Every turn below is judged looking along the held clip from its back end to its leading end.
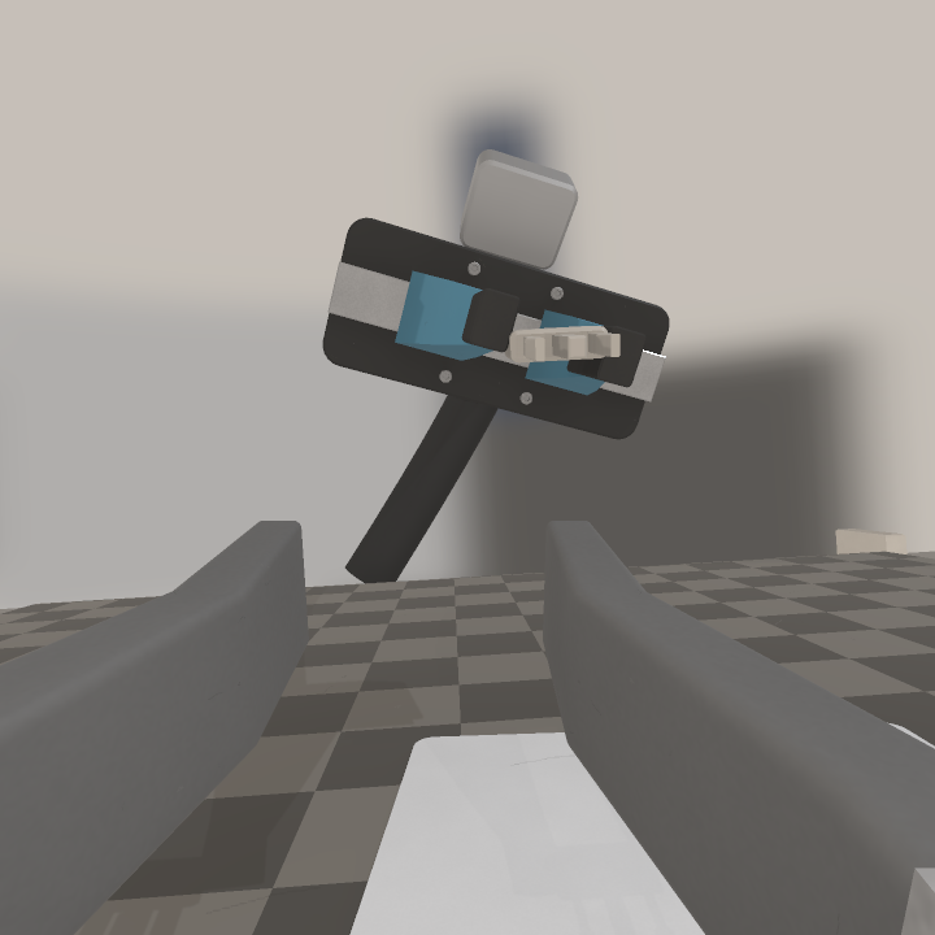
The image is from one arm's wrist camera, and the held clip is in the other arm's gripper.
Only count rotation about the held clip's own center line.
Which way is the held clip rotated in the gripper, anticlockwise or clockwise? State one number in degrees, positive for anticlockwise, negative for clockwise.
-18
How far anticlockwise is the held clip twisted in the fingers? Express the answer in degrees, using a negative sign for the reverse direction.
-18
